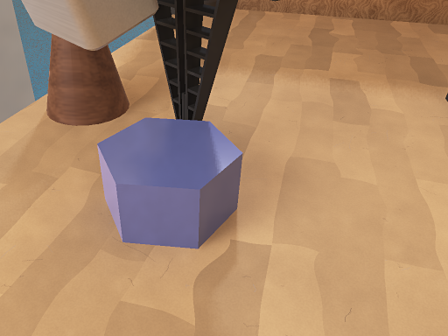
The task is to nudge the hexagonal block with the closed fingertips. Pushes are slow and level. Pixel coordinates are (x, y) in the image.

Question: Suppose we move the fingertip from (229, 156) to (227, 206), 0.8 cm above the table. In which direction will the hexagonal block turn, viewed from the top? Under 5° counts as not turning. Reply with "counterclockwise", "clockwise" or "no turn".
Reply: clockwise

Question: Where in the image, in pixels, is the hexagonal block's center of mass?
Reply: (169, 177)
